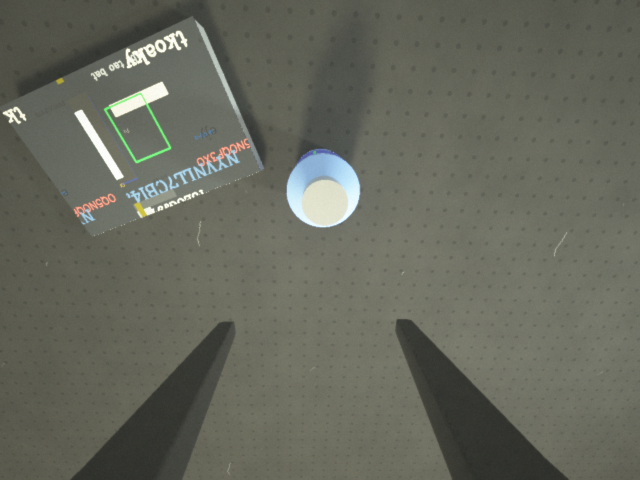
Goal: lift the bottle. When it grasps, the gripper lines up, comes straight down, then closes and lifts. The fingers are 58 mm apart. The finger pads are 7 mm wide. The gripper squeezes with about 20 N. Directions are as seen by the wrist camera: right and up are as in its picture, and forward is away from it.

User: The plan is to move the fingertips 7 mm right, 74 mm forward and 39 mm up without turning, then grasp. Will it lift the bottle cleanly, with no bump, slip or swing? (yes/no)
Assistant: no
